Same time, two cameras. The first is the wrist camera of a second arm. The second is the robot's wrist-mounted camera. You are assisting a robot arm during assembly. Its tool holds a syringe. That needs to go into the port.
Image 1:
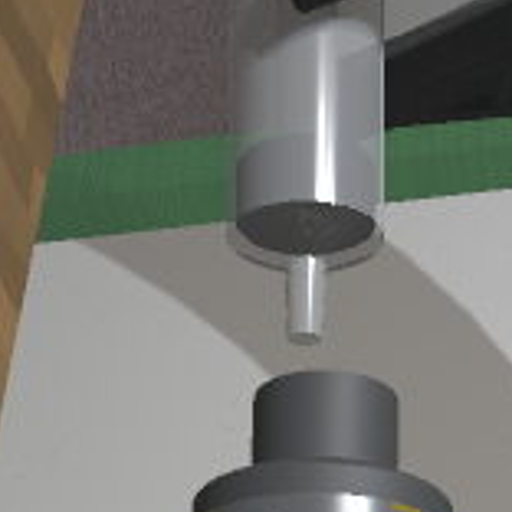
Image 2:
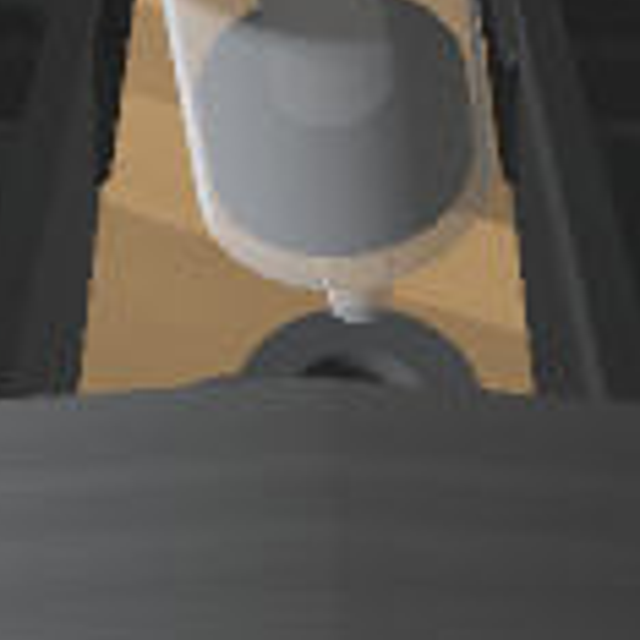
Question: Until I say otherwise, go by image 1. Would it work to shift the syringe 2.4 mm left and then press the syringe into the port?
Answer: Not yet. That move goes the wrong way. Swing the syringe's back end 5° away from the camera, pivoting on its tip. Shift the syringe 2.4 mm right. Then slide it straight in.
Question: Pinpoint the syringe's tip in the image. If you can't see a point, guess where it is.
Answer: [305, 339]
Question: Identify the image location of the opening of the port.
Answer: [326, 402]
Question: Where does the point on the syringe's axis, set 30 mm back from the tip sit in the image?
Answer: [307, 75]
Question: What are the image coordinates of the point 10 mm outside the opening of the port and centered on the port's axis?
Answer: [328, 315]
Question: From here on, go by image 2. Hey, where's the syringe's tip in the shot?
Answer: [360, 299]
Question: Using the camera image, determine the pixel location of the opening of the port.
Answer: [357, 406]
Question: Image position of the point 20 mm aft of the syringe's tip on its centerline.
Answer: [330, 68]
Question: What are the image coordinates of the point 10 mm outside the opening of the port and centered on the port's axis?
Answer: [359, 304]
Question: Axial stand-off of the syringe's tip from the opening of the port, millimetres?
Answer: 7.3 mm
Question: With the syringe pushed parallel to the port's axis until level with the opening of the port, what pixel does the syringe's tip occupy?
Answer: [359, 373]
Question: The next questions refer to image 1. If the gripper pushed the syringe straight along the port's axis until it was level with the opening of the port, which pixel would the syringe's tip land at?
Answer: [302, 402]
